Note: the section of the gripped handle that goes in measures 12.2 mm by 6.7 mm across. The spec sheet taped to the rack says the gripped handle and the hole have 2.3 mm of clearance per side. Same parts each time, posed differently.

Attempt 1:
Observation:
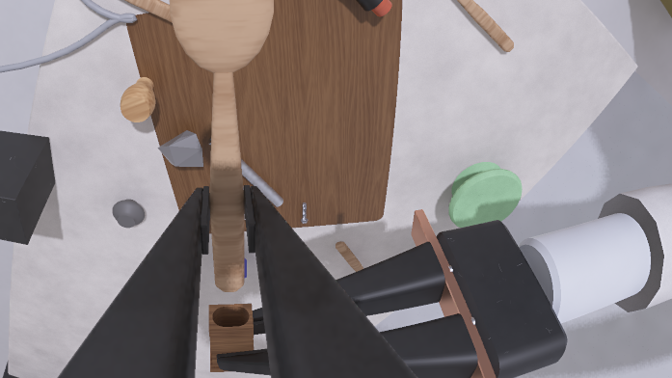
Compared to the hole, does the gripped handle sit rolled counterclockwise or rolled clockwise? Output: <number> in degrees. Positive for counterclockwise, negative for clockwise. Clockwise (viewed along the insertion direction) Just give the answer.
0

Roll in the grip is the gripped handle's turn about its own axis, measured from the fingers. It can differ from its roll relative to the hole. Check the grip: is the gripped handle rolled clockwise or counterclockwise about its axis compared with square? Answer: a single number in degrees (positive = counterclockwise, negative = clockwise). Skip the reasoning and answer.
0

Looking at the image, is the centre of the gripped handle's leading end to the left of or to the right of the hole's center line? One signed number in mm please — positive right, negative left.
0

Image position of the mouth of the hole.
[230, 316]

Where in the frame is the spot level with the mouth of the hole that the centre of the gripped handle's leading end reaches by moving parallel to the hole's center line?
[230, 316]

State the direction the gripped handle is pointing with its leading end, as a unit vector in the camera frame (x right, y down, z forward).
[0.01, 0.80, 0.60]

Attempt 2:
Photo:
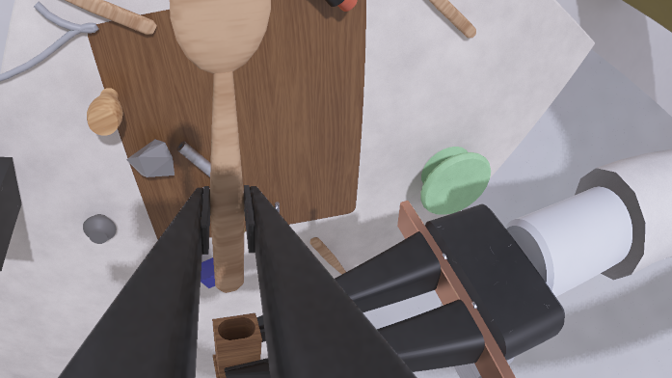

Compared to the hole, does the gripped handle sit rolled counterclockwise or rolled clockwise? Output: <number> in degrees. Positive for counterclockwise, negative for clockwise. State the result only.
6

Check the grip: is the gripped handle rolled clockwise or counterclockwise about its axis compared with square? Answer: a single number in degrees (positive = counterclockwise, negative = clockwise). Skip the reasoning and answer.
14

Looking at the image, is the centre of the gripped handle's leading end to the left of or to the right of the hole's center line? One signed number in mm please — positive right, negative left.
-3

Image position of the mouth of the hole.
[236, 328]

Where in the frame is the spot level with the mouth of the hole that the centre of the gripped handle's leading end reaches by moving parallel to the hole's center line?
[230, 315]

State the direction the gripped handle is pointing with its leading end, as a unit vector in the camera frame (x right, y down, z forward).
[0.01, 0.80, 0.60]

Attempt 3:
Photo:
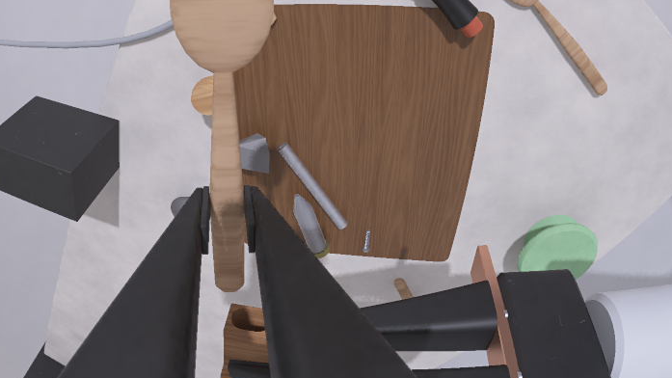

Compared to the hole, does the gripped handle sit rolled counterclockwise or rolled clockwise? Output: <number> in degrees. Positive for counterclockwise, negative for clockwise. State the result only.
13

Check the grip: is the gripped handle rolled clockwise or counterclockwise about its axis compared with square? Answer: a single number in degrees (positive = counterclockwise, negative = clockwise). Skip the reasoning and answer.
-1

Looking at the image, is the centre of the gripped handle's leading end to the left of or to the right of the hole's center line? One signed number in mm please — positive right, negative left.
-9

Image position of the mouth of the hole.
[251, 319]

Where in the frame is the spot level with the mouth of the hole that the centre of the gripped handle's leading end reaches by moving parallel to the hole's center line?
[229, 297]

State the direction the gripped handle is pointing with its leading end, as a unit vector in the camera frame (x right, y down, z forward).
[0.01, 0.80, 0.60]

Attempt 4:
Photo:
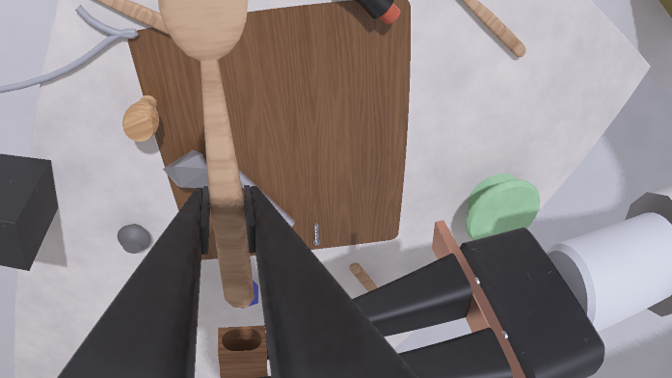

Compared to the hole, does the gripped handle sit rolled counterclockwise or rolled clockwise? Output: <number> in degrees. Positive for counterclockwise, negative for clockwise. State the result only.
-13

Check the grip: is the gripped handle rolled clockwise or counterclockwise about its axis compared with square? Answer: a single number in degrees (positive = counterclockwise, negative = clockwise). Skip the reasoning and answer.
-14

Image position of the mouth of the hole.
[241, 339]

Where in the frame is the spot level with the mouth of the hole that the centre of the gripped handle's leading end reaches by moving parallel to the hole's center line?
[241, 325]

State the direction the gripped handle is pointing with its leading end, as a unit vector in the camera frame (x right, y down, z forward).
[0.10, 0.90, 0.43]

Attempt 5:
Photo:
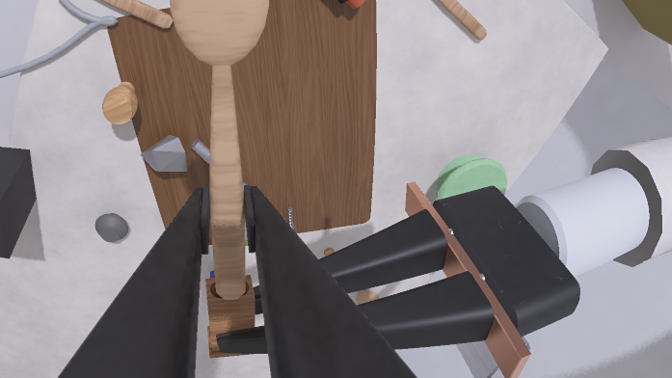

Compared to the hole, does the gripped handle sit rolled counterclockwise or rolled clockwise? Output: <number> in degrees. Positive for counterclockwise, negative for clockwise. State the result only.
-4

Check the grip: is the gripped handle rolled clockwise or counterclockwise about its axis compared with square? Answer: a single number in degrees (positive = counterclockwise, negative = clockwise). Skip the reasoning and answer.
0

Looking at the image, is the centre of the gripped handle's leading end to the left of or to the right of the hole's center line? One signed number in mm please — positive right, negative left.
0

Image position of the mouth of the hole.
[229, 288]

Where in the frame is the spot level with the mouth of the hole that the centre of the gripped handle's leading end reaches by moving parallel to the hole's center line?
[231, 299]

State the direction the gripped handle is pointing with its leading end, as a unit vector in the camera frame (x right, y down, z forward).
[0.02, 0.85, 0.53]

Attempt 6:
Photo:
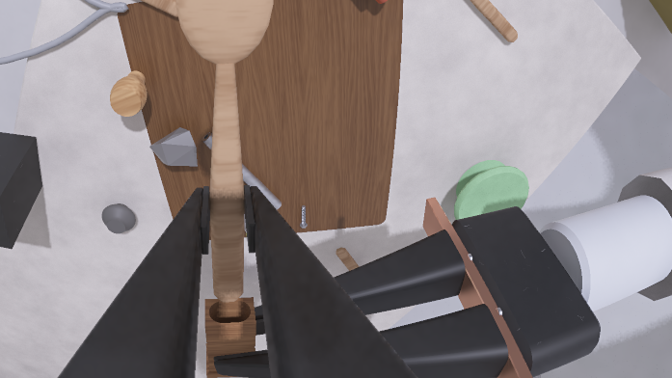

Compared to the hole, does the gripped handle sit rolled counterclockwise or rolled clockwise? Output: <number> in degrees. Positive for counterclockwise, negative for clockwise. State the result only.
3

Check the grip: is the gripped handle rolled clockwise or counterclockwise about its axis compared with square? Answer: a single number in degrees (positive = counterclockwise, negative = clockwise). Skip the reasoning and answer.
4

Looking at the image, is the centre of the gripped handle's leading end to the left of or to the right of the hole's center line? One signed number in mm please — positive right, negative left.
0

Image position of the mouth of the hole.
[229, 311]

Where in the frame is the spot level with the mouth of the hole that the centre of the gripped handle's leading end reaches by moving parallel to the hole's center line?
[228, 299]

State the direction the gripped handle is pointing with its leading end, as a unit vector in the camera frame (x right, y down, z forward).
[0.00, 0.86, 0.50]

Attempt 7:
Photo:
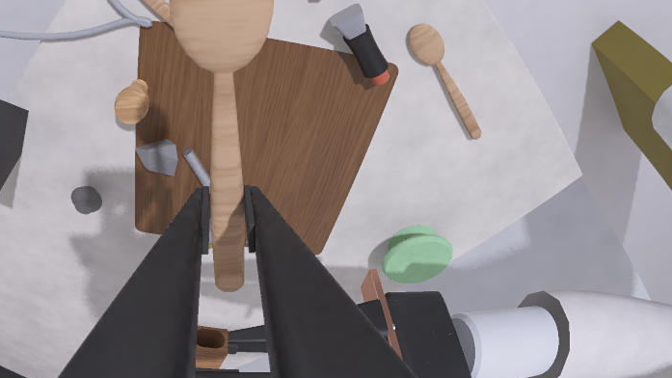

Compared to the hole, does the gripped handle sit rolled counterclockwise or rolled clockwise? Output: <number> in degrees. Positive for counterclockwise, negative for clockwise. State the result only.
2

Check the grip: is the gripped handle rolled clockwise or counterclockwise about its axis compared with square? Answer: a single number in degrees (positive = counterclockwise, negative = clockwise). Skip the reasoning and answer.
2

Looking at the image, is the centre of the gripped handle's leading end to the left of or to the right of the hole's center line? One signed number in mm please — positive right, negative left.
-1

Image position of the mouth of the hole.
[209, 338]

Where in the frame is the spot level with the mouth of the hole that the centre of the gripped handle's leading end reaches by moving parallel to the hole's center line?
[203, 344]

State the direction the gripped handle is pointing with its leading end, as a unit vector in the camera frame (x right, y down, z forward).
[0.01, 0.80, 0.60]
